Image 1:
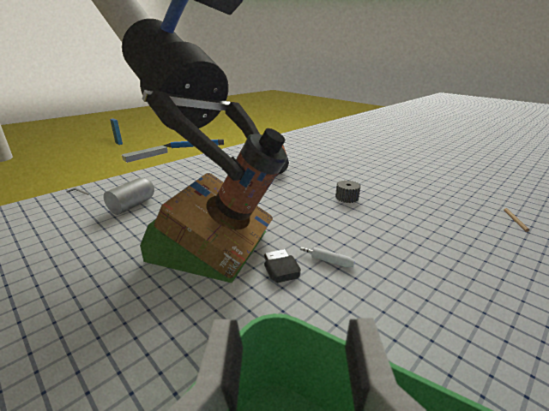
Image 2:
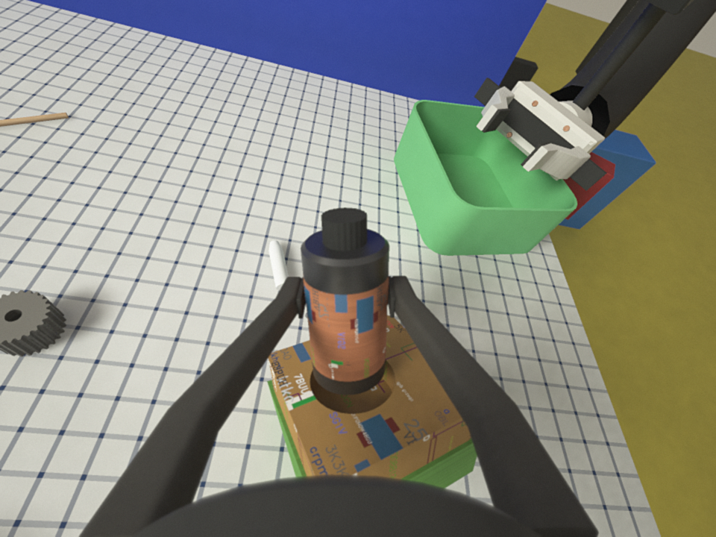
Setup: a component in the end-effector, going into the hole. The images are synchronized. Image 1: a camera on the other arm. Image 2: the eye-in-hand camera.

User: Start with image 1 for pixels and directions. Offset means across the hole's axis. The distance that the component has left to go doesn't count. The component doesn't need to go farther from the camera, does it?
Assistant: No, it doesn't.

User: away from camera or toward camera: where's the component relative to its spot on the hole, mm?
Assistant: away from camera, 1.4 mm
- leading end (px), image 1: (232, 207)
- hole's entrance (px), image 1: (228, 211)
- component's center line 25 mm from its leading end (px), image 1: (243, 188)
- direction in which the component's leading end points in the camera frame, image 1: [-0.48, 0.69, 0.54]
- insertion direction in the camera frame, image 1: [-0.48, 0.69, 0.54]
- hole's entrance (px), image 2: (352, 377)
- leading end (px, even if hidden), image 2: (349, 368)
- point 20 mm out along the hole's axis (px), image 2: (352, 349)
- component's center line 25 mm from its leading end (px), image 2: (348, 332)
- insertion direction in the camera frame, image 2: [0.00, 0.88, 0.48]
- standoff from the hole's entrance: 6.6 mm
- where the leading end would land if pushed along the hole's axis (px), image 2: (349, 377)
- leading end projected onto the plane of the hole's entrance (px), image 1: (230, 211)

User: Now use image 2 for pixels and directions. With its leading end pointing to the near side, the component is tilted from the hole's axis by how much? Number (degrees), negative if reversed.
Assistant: 0.0
